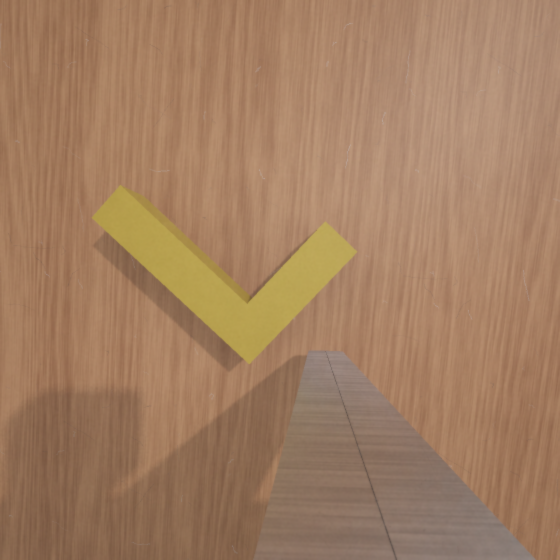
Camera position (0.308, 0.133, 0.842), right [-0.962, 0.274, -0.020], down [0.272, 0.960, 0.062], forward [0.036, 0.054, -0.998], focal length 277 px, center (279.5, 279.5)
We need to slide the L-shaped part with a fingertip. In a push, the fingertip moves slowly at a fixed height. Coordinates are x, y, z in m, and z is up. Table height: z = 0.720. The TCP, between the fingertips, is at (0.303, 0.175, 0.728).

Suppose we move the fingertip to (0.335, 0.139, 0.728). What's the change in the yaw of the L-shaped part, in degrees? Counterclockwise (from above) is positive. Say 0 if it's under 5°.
-18

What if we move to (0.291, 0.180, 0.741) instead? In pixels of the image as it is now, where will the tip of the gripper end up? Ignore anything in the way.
(364, 371)

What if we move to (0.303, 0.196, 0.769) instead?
(367, 479)

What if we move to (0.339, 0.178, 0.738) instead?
(240, 395)

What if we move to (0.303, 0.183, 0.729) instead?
(330, 374)

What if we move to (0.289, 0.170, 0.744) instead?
(364, 346)

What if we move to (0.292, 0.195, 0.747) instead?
(374, 417)
